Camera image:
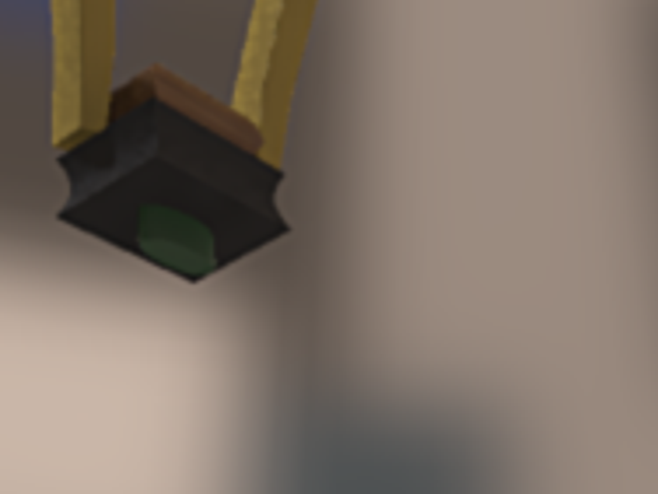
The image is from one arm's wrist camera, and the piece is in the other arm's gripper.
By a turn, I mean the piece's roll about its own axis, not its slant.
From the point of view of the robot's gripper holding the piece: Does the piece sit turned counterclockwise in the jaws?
yes
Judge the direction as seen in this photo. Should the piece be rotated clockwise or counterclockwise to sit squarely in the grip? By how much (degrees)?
counterclockwise, 16°
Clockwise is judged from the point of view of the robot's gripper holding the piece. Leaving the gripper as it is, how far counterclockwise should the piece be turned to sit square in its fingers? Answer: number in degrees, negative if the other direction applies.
-16
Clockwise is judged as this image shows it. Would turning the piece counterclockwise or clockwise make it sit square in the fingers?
counterclockwise
